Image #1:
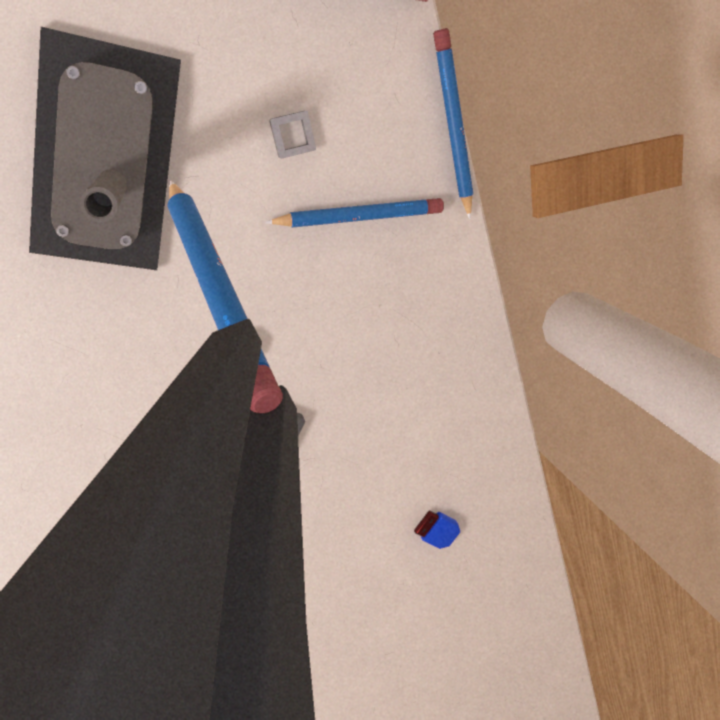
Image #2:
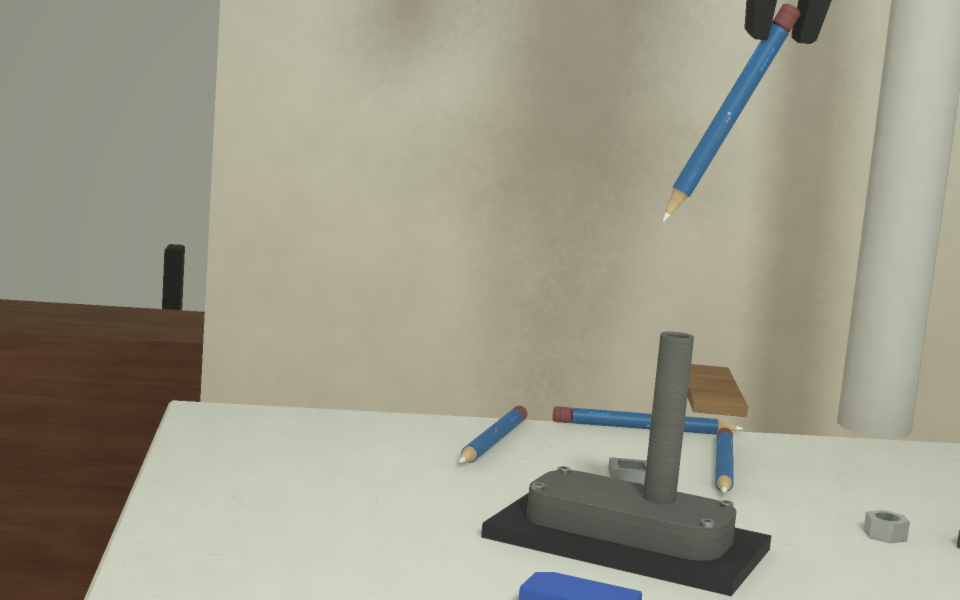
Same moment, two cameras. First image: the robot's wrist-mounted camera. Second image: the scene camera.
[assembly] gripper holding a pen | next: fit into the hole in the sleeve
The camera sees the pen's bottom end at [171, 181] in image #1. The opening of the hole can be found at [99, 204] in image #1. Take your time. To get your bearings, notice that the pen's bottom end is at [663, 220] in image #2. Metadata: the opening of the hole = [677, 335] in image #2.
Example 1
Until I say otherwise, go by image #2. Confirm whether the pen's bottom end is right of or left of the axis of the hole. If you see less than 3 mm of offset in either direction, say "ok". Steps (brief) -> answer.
Leading end at [663, 220], hole at [677, 335]
Gap along the axis ≈ 40.1 mm
Pushed straight in, it lands at [653, 319]
Its miss has a component of 25.8 px left
Scale that way ≈ 2.56 px/mm
Offset = 25.8 / 2.56 = 10.1 mm
Final answer: left
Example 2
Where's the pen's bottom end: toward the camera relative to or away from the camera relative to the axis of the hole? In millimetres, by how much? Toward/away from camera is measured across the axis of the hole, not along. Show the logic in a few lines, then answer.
Leading end at [663, 220], hole at [677, 335]
Gap along the axis ≈ 40.1 mm
Pushed straight in, it lands at [653, 319]
Its miss has a component of 13.1 px away from the camera
Scale that way ≈ 0.48 px/mm
Offset = 13.1 / 0.48 = 27.3 mm
Final answer: away, 27.3 mm
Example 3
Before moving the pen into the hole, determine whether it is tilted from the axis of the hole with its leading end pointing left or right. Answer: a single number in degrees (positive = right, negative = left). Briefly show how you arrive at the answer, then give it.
Leading end at [663, 220]
50 mm back along its center line: [729, 112]
If it were straight, that would be at [677, 94]
The difference has a component of 54.3 px right
At about 2.57 px/mm, that's 54.3 / 2.57 = 21.1 mm
Its rear end leans asin(21.1 / 50) = 25° that way, so its leading end points left
Final answer: -25
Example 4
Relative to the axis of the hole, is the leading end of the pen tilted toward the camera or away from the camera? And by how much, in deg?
toward, 9 degrees
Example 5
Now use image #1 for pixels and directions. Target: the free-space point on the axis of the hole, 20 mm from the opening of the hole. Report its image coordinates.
[93, 213]
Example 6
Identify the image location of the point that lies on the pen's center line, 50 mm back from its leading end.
[212, 277]
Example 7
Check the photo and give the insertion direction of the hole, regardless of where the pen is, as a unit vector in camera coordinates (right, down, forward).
[-0.26, -0.36, 0.90]
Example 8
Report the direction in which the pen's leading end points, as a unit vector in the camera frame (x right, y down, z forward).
[-0.40, -0.68, 0.61]
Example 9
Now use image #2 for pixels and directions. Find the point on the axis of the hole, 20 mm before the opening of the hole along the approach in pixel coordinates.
[682, 284]
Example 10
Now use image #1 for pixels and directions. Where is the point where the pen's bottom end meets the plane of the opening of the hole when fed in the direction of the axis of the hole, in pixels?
[170, 169]
